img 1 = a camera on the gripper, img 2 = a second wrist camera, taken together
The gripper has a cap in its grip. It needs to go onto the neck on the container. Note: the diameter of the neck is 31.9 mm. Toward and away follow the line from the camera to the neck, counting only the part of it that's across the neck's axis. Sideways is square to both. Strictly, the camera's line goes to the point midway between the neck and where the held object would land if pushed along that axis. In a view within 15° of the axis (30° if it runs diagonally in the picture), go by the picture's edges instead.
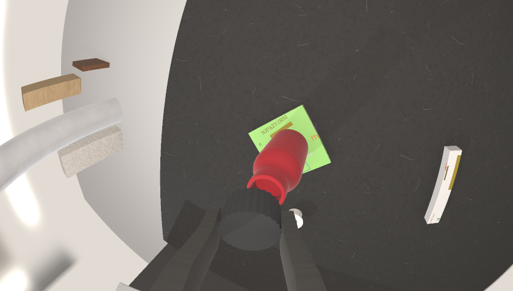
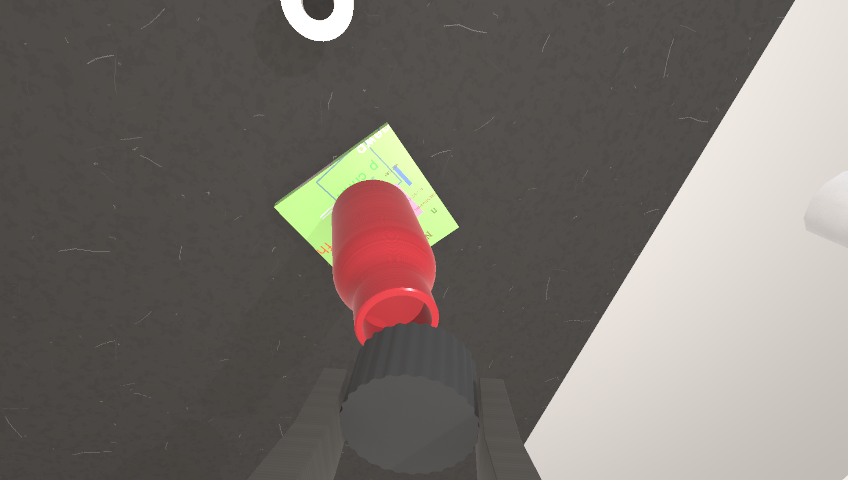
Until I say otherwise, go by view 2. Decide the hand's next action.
Tilt the cap's back end 15 degrees to the right and 6 degrees further from the camera, pivoting on its leading end. Shift the cap 2 mm to the left and 1 mm nearer to the camera. Then slide it straight on.
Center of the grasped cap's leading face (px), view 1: (252,209)
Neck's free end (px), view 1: (265,193)
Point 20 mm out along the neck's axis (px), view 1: (256,208)
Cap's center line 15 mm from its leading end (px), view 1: (250,225)
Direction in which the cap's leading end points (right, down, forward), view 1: [0.07, -0.43, 0.90]
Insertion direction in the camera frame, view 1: [0.34, -0.36, 0.87]
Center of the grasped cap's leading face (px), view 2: (415,371)
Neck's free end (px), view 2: (397,324)
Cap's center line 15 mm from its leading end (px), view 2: (411,408)
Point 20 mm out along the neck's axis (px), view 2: (407,363)
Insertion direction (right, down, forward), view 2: [-0.21, -0.46, 0.86]
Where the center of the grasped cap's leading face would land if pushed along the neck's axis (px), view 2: (403,325)
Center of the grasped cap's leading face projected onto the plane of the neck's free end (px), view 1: (262,191)
